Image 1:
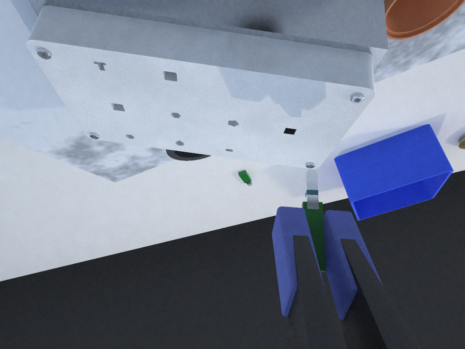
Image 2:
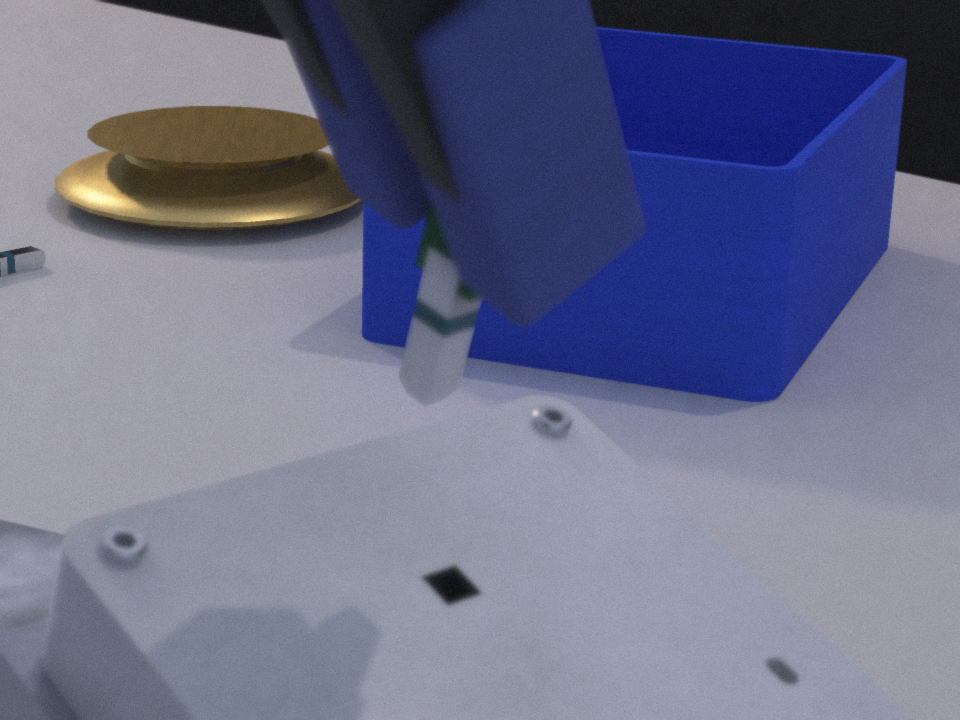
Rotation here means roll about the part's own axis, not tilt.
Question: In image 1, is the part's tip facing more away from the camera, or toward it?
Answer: Away

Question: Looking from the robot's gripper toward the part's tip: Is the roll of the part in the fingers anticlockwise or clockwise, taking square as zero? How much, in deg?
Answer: Anticlockwise, 7°

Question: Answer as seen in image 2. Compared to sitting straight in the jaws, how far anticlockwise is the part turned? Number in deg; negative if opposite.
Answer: 7

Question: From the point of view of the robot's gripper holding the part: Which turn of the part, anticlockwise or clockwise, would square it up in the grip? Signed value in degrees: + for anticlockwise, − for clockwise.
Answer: -7

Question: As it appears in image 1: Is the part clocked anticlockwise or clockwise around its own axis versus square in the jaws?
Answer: Anticlockwise
